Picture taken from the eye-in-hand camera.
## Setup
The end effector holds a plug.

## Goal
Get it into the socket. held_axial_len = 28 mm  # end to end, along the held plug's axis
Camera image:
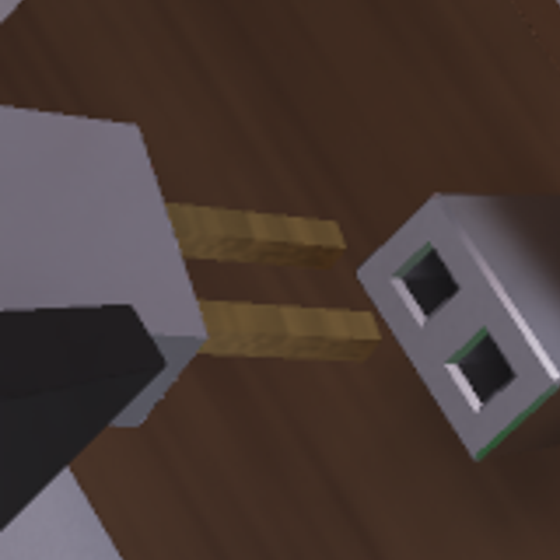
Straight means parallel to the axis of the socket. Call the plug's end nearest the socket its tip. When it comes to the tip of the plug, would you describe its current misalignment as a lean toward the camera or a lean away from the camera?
Toward
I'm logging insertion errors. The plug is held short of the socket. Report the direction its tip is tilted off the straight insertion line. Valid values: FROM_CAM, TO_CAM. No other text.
TO_CAM
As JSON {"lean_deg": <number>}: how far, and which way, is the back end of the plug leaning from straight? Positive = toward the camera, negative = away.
{"lean_deg": -15}
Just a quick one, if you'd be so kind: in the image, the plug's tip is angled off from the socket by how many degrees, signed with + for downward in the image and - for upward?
+7°
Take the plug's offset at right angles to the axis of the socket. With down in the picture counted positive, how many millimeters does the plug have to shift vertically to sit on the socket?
3.0 mm
